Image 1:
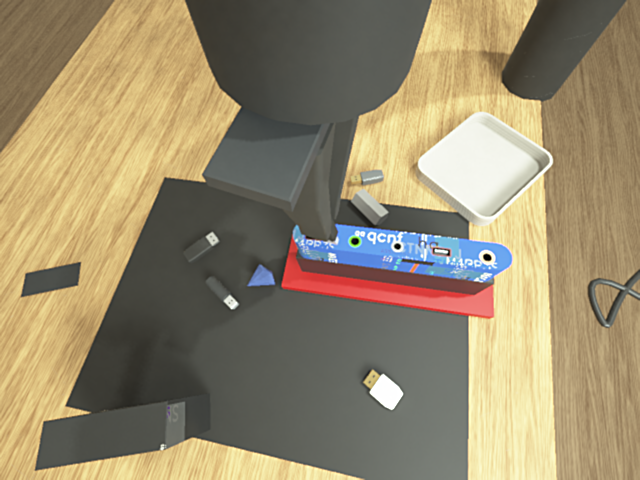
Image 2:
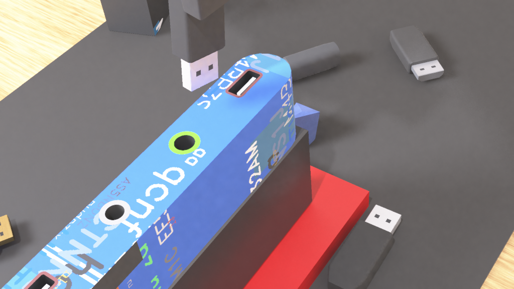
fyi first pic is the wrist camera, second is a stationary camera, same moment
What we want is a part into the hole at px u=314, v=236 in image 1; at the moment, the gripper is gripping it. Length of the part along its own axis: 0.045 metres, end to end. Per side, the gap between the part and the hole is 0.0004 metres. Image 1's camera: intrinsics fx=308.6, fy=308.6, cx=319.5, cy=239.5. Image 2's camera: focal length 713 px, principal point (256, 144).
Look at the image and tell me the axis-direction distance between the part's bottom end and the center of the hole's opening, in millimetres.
9 mm
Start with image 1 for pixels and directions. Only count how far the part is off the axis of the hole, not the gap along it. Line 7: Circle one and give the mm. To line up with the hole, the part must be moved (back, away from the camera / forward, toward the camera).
Back, away from the camera, 10 mm
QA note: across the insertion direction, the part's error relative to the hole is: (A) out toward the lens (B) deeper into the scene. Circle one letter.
A
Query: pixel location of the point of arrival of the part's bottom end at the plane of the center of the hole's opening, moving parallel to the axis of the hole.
(331, 245)
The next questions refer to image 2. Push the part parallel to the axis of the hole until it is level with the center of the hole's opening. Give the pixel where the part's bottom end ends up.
(204, 103)
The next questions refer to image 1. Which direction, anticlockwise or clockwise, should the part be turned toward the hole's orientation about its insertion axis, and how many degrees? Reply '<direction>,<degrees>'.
anticlockwise,10
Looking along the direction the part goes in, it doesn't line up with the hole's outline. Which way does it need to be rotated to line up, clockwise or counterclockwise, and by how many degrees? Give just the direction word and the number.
counterclockwise 10
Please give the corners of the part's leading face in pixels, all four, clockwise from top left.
(324, 236), (338, 239), (337, 245), (322, 241)
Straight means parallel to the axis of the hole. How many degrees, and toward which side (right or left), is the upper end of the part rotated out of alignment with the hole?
10° to the left
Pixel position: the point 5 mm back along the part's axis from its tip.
(329, 238)
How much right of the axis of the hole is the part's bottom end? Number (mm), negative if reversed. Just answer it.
12
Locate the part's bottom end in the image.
(330, 240)
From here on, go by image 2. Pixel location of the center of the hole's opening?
(244, 83)
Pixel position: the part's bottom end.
(200, 82)
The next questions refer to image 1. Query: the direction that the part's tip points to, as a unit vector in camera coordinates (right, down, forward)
[0.25, 0.39, 0.89]
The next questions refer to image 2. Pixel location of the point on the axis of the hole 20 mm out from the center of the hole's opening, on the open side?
(238, 36)
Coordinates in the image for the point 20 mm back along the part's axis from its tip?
(197, 28)
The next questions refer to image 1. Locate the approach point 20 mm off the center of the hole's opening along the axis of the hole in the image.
(311, 225)
